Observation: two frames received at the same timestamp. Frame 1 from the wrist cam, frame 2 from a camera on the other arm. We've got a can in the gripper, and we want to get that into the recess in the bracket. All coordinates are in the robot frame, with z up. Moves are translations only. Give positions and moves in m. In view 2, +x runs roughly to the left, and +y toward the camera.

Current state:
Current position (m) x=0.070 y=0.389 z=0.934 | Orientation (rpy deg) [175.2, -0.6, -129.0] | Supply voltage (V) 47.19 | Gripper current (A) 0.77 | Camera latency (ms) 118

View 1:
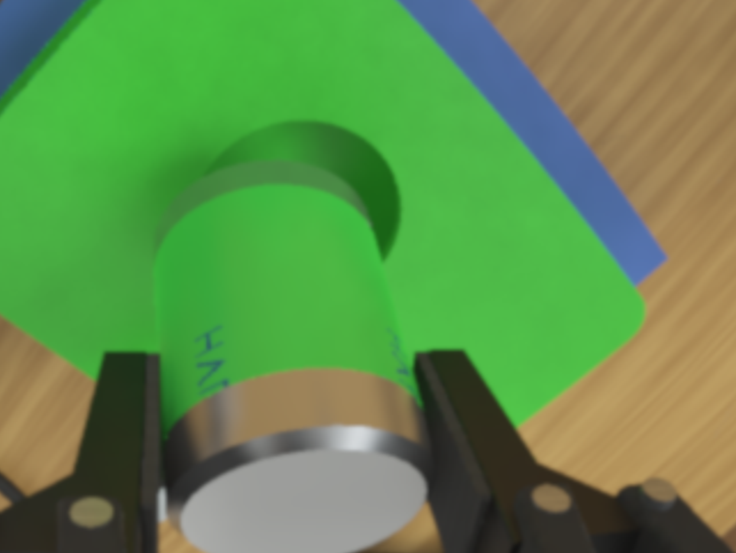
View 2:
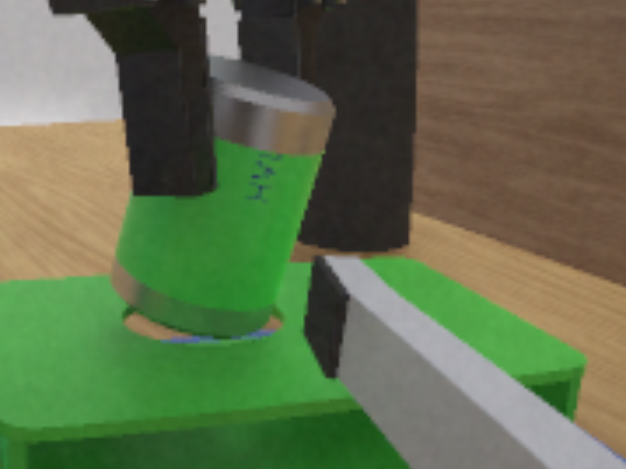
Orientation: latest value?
[175.2, -0.6, -129.0]

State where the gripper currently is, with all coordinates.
x=0.070 y=0.389 z=0.934
